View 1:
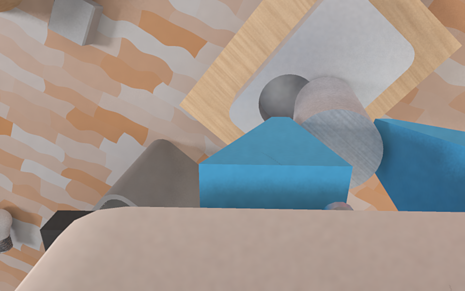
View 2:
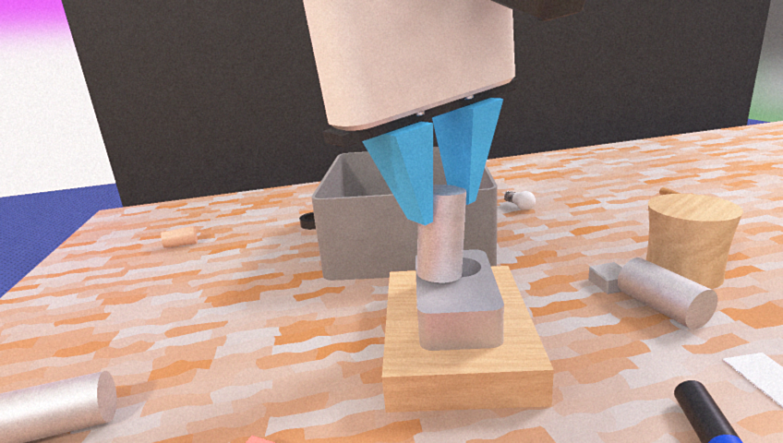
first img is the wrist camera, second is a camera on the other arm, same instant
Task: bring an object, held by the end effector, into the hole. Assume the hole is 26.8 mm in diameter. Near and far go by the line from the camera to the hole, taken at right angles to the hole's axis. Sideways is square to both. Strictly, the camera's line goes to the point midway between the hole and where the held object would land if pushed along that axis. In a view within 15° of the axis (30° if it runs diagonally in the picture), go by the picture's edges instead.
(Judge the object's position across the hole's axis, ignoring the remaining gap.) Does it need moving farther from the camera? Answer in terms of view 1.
No.
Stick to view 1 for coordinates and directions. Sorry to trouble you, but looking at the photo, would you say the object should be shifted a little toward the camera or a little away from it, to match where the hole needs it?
toward
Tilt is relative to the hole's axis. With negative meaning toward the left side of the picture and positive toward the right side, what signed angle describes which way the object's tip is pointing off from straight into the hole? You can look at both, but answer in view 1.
+6°
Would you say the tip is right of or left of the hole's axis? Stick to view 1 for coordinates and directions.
Right
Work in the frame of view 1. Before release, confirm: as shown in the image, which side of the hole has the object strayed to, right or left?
Right
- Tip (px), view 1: (325, 107)
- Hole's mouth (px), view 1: (288, 104)
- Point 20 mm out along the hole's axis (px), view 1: (291, 117)
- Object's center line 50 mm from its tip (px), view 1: (334, 151)
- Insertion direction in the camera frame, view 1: [0.10, -0.38, 0.92]
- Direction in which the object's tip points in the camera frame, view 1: [0.21, -0.38, 0.90]
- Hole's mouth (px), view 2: (459, 266)
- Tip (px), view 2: (439, 273)
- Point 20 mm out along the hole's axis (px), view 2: (458, 236)
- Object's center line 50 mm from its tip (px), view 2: (442, 191)
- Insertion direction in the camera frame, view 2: [0.08, 0.93, 0.36]
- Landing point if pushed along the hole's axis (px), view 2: (439, 275)
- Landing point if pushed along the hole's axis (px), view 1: (324, 106)
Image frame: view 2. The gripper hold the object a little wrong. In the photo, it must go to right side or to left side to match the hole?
Right side
